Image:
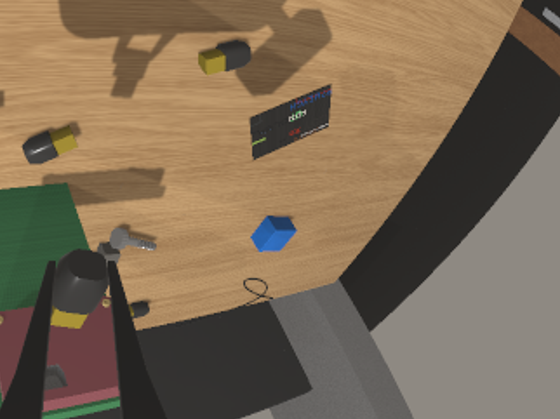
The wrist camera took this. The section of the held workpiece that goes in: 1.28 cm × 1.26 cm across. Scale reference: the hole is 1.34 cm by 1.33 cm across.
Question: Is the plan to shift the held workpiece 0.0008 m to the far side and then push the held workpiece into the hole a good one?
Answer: Not yet. That move goes the wrong way. Swing the held workpiece's tail end 8 degrees left, pivoting on its tip. Roll it 15 degrees counterclockwise, as seen from its tail end. Move the held workpiece 0.0008 m to the near side. Then push it straight in.
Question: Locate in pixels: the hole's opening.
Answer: (52, 377)
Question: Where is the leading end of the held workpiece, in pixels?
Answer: (64, 313)
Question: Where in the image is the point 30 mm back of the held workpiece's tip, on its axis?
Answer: (83, 272)
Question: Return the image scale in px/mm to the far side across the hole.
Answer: 1.7
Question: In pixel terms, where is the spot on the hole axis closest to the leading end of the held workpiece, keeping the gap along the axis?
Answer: (64, 314)
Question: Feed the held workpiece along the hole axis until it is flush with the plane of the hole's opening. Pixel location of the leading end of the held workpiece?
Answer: (52, 375)
